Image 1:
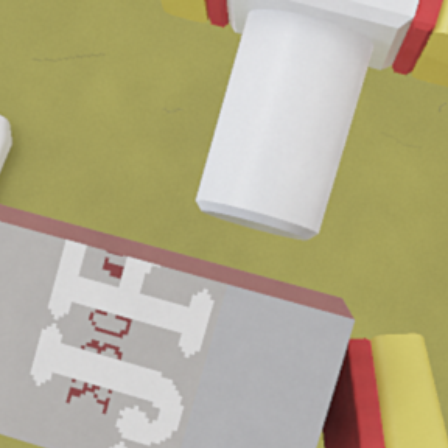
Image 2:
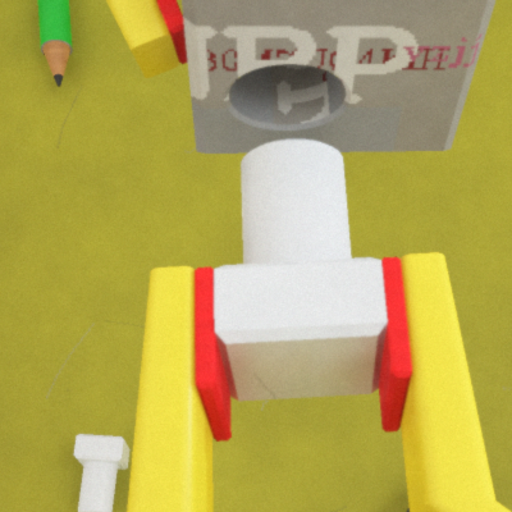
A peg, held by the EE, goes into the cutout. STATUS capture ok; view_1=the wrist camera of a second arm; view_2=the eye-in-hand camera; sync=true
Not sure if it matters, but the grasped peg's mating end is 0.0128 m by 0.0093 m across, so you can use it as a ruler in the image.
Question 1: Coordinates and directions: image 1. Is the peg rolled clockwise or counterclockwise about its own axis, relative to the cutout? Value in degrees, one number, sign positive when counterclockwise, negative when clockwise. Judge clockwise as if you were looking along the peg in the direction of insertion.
4
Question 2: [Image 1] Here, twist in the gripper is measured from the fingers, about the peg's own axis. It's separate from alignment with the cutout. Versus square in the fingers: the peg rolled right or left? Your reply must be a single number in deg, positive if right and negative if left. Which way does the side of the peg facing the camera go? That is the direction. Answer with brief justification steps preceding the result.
Across its leading end, its midline runs from (202, 211) to (306, 239)
Square in the fingers, that would run from (202, 211) to (306, 239)
So it's rolled about 0°
So: 0
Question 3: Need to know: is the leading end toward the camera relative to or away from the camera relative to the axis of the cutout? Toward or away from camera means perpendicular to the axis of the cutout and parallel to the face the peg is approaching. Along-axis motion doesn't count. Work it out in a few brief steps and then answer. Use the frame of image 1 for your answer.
Image 1: leading end at (254, 225), cutout at (237, 280)
Image 2: leading end at (291, 158), cutout at (287, 99)
Let g be the gap along the axis, d the offset away from image 1's camera, and s the offset to the right in image 1
s ≈ 0.1 mm
In image 1 it looks 5.8 mm out along the axis: 1.0 g - 0.04 d = 5.8
In image 2 it looks 7.1 mm out along the axis: 0.76 g + 0.65 d + 0.03 s = 7.1
Solving: g = 6.0 mm, d = 4.0 mm
So: Away
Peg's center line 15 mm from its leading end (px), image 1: (297, 77)
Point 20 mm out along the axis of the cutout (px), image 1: (296, 77)
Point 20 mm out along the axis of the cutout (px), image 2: (295, 236)
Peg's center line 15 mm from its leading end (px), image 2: (297, 261)
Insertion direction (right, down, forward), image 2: [-0.05, -0.91, 0.41]
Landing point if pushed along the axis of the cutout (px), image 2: (289, 120)
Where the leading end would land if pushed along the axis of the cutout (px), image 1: (237, 282)
